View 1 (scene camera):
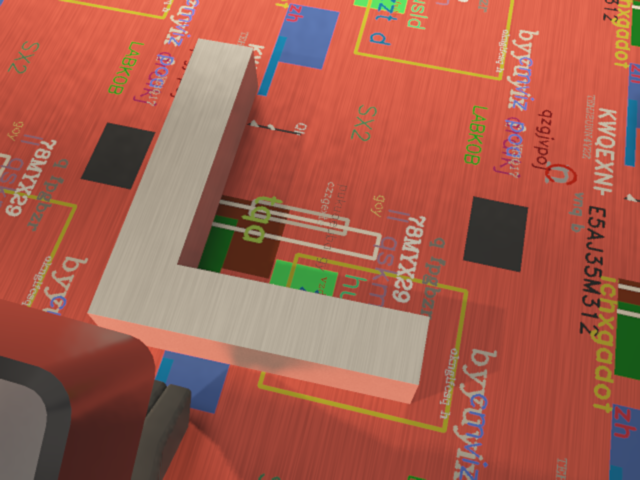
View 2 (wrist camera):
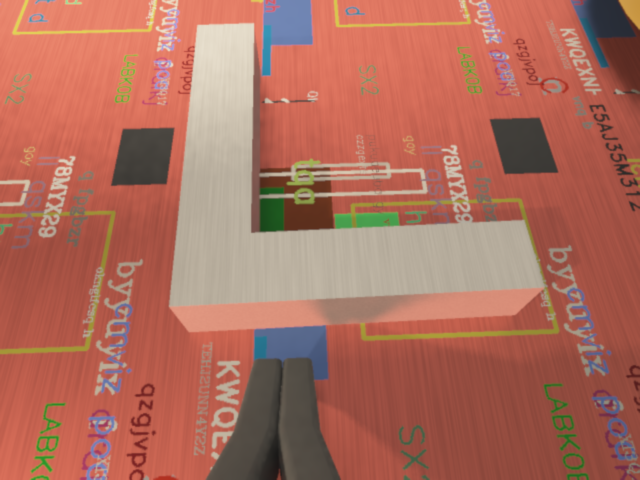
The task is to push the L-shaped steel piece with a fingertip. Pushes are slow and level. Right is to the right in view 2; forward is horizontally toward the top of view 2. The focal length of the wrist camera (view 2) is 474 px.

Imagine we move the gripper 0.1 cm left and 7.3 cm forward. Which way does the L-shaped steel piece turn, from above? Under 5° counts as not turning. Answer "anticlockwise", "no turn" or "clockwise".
no turn

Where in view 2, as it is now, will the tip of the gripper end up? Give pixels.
[287, 187]

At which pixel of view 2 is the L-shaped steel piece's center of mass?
[287, 205]
